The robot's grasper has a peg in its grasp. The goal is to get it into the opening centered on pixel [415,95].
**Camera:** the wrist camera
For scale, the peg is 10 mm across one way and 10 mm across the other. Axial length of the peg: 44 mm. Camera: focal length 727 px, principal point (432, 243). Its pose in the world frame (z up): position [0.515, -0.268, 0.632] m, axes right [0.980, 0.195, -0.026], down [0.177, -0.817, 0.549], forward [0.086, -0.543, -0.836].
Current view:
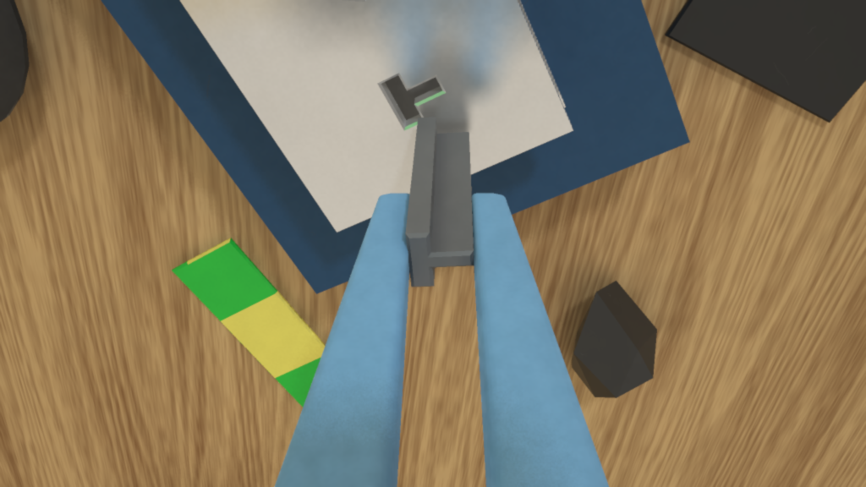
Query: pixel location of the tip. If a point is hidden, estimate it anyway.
(444, 138)
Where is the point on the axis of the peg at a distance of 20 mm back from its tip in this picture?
(443, 185)
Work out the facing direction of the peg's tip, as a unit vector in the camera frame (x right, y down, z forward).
[0.03, -0.55, 0.84]
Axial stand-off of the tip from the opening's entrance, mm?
2 mm
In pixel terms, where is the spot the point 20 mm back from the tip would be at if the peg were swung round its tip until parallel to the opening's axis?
(443, 185)
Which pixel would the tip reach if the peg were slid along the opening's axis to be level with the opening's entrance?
(444, 133)
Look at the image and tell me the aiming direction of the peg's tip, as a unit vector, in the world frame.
[0.00, 0.00, -1.00]
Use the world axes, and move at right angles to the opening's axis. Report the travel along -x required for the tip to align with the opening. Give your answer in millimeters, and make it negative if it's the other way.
7
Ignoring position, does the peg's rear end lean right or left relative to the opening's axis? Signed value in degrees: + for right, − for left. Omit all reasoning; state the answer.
0.0
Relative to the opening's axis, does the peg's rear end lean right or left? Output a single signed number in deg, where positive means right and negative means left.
0.0
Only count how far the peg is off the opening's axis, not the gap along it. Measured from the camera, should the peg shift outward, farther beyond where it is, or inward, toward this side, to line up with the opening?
Inward
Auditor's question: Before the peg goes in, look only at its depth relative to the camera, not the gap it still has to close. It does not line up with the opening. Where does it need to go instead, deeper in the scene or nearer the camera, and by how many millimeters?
Nearer the camera, 8 mm
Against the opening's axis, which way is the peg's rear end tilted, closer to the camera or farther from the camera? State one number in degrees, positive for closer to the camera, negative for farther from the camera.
0.0
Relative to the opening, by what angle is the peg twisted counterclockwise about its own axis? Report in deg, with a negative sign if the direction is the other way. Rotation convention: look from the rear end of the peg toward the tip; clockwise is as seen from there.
-22.7
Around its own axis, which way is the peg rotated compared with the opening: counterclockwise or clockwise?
Clockwise
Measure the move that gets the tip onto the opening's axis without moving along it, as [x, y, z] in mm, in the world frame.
[-7.3, 6.8, 0.0]
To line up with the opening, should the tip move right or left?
Left
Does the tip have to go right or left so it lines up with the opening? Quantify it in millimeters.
6 mm left
